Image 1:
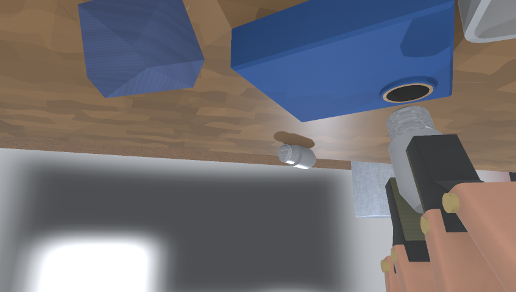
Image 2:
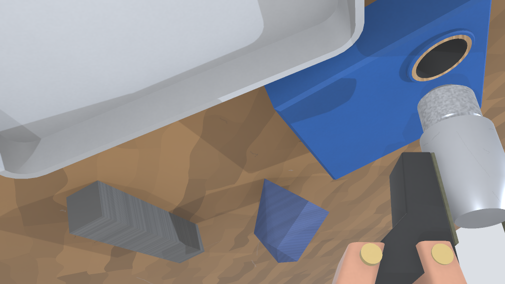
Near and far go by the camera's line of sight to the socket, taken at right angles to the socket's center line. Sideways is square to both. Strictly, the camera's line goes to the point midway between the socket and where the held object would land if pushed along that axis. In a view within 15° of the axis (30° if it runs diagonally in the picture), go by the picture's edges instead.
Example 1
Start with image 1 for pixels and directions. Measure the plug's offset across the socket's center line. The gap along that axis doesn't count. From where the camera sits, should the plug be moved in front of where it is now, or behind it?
behind
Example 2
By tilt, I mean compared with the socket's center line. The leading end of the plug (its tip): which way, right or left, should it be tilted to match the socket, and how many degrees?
Right, 8°
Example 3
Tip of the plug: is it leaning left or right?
Left.
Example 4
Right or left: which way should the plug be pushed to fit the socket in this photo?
It should be pushed to the right.
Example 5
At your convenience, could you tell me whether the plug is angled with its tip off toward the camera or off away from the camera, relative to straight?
Away
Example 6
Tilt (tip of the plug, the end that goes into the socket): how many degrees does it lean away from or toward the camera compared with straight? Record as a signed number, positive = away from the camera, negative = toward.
17°
